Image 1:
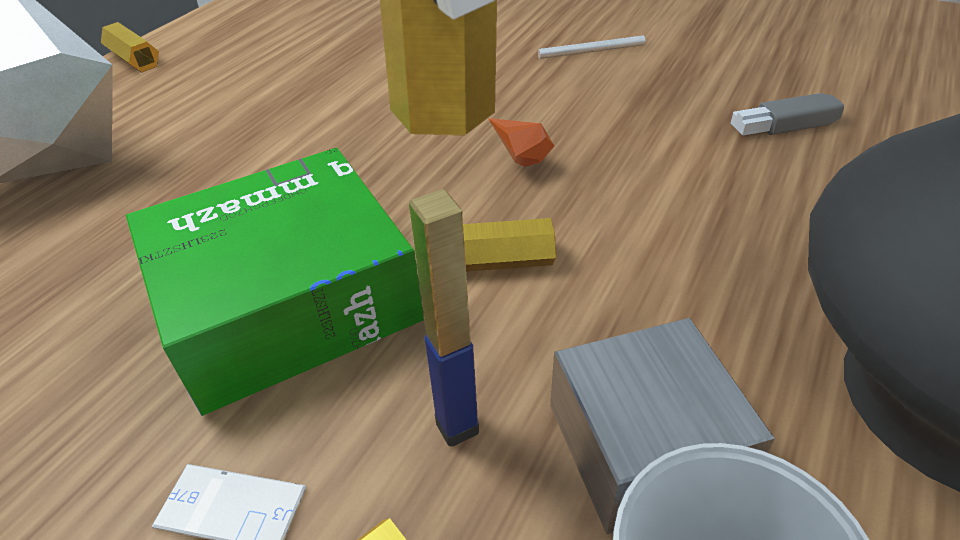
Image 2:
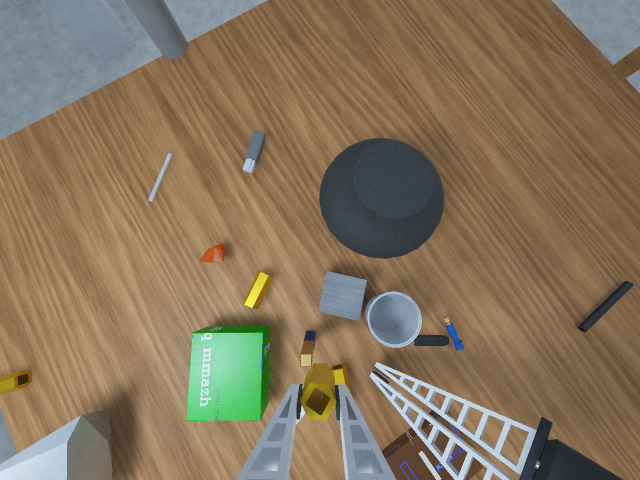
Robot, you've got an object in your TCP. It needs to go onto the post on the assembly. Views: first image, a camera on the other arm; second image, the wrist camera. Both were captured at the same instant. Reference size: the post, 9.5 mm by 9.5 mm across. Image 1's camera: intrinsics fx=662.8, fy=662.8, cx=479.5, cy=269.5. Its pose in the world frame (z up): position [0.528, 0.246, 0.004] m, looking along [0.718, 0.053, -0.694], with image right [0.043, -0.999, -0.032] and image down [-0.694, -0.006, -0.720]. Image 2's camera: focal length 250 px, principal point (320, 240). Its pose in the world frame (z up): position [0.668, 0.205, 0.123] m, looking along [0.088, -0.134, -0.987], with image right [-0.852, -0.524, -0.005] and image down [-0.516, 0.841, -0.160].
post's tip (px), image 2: (306, 360)
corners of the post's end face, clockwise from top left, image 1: (411, 199), (443, 188), (458, 207), (426, 219)

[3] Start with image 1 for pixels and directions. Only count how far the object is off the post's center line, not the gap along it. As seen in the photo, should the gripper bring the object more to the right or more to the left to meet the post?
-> It should bring it more to the left.

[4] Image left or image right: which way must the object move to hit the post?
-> Image left
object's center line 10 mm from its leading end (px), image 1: (440, 60)
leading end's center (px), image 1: (442, 112)
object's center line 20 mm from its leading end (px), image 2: (319, 387)
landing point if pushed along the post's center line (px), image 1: (452, 234)

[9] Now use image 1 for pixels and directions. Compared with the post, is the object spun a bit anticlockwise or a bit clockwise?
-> clockwise

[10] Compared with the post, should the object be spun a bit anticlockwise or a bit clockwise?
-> anticlockwise

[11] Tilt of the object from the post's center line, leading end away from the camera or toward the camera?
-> toward

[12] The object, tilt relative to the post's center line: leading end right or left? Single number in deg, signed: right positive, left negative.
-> -2

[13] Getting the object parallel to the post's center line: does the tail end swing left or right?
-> left
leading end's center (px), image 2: (320, 376)
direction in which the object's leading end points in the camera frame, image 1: [0.00, 0.75, 0.66]

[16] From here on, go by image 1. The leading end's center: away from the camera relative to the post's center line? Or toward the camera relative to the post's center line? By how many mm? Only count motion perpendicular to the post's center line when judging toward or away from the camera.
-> toward, 11.1 mm
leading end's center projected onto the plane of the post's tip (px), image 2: (320, 362)
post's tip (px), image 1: (434, 203)
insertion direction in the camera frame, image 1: [0.03, 0.72, 0.69]

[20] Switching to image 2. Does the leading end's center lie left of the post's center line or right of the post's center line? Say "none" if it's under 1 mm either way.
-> right
